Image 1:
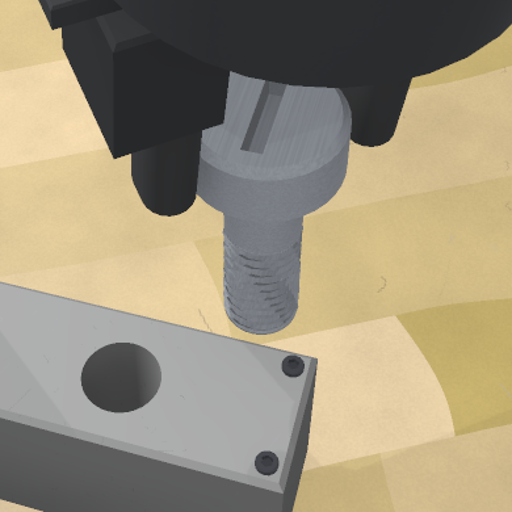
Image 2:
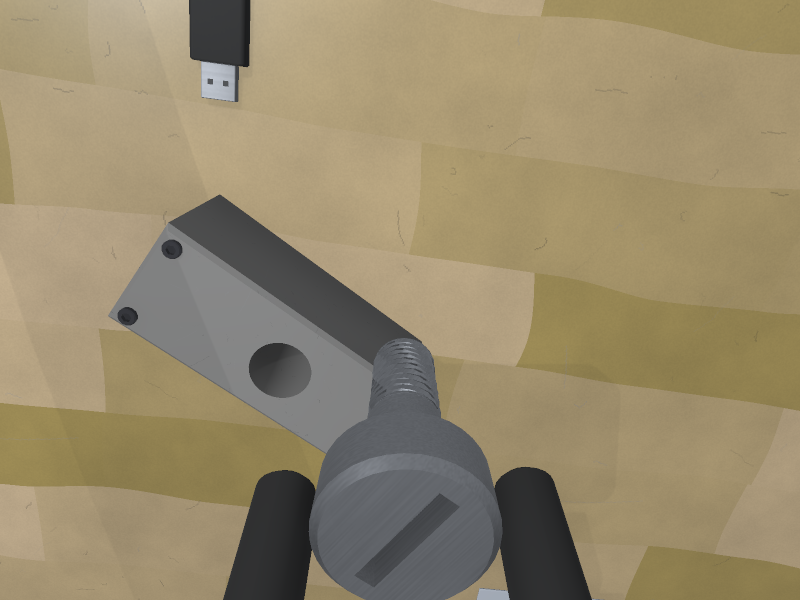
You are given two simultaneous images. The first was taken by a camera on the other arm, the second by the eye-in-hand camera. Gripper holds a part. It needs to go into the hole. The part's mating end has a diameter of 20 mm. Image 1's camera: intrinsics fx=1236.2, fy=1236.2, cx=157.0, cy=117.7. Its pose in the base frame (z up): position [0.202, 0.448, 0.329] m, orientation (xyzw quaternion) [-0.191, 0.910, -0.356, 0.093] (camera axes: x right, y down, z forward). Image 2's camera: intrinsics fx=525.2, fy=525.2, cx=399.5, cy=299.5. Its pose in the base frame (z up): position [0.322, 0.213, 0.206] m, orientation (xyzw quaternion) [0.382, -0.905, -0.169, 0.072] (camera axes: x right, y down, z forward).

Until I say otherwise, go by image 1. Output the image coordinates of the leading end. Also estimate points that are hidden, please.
(260, 305)

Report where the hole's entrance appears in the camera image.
(121, 376)

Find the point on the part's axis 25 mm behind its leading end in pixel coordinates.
(262, 247)

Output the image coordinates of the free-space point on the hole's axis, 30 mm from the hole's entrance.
(114, 310)

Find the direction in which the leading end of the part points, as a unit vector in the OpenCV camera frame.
[0.04, 0.69, 0.72]

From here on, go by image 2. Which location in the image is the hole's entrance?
(280, 371)

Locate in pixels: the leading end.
(403, 364)

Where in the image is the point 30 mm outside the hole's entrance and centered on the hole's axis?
(257, 423)

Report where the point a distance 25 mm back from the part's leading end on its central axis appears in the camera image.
(404, 405)

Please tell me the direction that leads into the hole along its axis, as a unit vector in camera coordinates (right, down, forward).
[0.00, -0.36, 0.93]

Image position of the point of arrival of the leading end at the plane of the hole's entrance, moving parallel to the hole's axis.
(403, 359)

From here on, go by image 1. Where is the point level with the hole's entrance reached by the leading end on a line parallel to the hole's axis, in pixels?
(260, 312)

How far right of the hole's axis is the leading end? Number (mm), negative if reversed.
36.9

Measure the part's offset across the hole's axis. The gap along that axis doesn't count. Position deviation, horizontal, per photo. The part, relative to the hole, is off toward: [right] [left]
Right

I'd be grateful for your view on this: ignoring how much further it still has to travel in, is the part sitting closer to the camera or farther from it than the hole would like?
farther

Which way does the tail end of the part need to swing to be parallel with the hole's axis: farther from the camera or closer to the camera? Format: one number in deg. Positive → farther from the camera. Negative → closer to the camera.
-1

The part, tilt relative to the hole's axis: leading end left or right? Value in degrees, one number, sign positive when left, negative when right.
-1

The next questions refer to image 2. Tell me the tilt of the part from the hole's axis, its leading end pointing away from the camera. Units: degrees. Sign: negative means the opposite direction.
1
